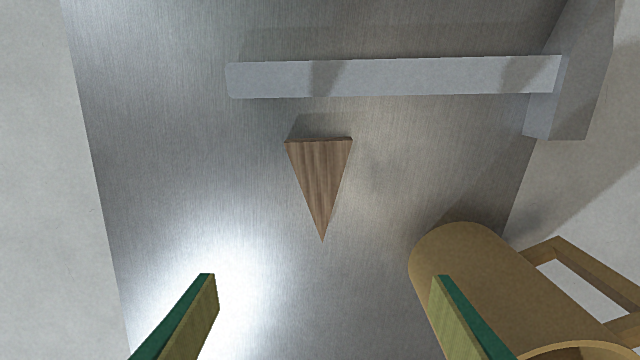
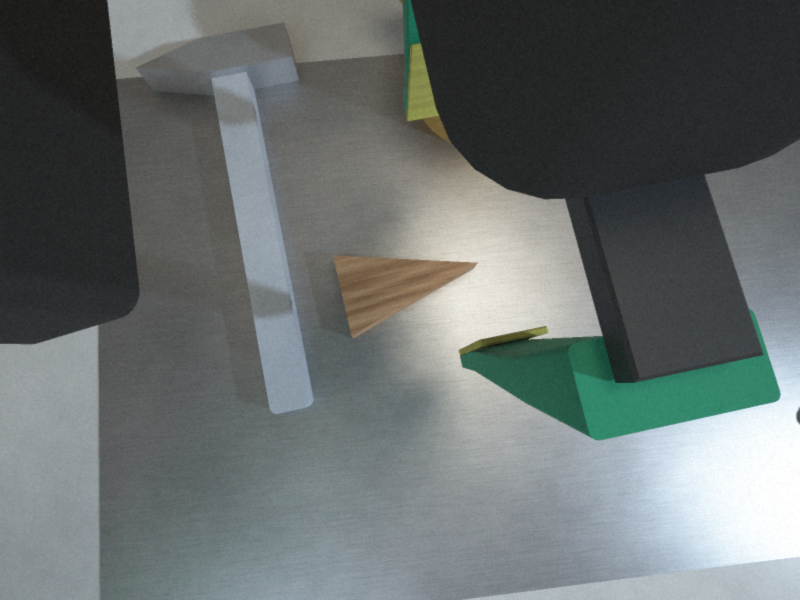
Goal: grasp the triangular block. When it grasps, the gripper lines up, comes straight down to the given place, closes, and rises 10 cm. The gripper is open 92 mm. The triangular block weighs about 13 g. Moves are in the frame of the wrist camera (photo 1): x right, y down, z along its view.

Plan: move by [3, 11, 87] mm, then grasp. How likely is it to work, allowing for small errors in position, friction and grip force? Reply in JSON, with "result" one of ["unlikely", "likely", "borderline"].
{"result": "unlikely"}

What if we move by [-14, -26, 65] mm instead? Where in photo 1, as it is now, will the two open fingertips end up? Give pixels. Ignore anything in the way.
[234, 213] and [369, 214]

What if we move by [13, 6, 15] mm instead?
[255, 289] and [441, 291]

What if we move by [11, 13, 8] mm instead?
[249, 312] and [446, 314]
